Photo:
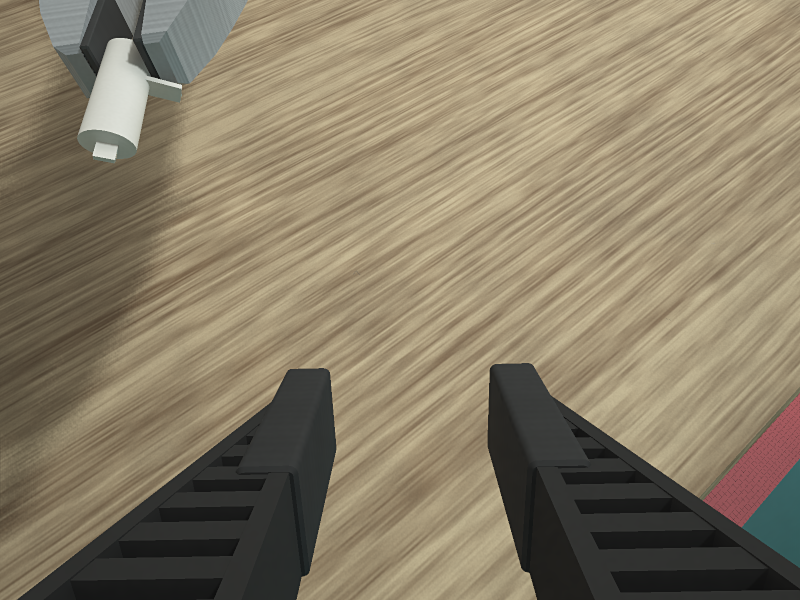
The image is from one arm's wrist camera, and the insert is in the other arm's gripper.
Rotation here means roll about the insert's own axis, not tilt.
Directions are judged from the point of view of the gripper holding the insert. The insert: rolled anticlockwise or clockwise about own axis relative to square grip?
anticlockwise

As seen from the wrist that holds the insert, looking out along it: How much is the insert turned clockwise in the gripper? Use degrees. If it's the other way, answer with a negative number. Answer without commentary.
-27
